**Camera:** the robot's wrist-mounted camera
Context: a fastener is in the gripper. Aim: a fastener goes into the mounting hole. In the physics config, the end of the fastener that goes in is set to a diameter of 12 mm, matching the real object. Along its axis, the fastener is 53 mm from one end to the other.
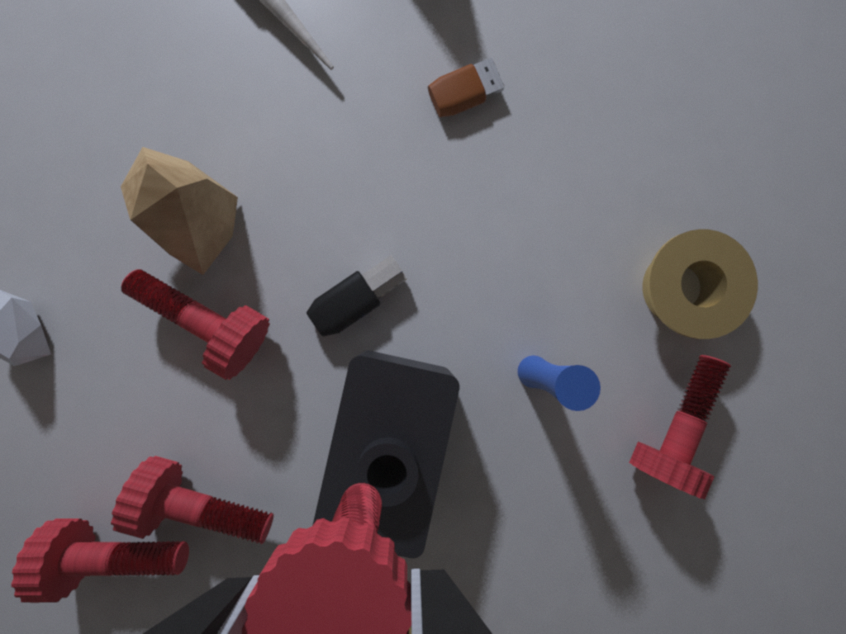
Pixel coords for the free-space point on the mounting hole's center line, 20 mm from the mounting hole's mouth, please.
(383, 498)

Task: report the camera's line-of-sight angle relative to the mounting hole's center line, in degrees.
19°

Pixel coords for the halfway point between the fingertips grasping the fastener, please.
(337, 589)

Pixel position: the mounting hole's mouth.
(386, 475)

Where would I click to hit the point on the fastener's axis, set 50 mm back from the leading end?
(330, 615)

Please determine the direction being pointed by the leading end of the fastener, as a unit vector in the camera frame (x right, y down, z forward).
[-0.03, 0.02, 1.00]

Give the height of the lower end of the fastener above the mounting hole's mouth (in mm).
20.8 mm

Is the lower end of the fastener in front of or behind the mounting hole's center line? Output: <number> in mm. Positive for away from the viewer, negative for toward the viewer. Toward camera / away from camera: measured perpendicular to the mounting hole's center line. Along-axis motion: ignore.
+2.3

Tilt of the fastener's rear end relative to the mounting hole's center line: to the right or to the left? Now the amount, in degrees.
0°

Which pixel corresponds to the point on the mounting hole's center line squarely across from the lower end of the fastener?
(383, 499)
